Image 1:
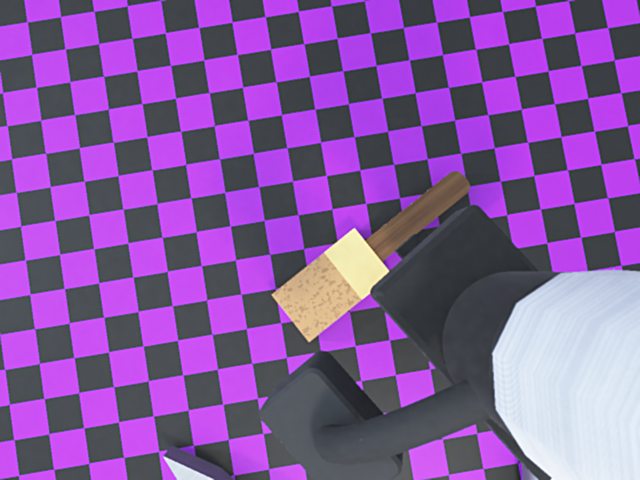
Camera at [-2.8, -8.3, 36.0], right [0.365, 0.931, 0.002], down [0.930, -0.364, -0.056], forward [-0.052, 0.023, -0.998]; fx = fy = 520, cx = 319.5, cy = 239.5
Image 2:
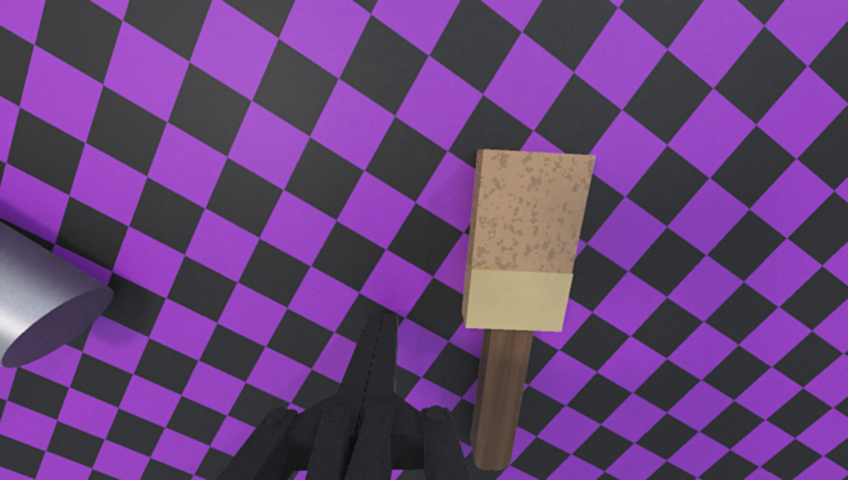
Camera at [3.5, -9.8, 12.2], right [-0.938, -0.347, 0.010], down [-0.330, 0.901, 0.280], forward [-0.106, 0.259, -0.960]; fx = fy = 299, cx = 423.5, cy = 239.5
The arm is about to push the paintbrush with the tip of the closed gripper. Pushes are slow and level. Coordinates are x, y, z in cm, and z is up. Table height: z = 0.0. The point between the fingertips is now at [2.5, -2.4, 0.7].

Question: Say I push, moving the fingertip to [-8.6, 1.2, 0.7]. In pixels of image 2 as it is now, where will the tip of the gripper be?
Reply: [569, 450]

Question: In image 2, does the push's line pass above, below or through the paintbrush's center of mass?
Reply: Below it

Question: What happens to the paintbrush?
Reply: It slides, and turns counterclockwise by about 30° (seen from above).
